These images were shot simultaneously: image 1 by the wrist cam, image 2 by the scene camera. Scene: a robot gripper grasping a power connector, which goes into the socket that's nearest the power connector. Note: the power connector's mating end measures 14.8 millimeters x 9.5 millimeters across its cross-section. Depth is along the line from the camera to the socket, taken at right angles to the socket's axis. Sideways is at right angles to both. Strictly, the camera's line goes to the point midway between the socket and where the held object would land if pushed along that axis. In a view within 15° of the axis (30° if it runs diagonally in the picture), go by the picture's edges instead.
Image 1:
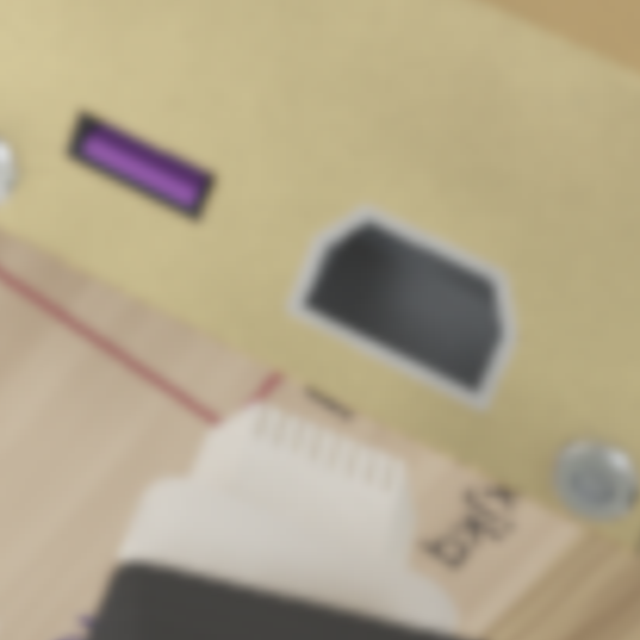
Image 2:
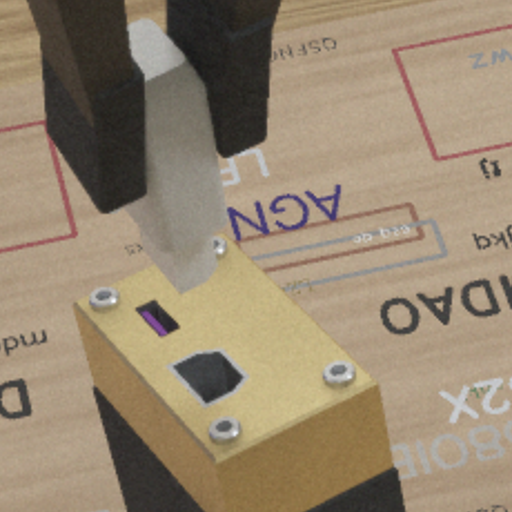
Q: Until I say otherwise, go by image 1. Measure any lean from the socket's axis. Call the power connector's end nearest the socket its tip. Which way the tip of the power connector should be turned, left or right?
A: It should be turned to the right.
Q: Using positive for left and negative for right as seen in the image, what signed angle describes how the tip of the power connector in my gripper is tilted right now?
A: 9°
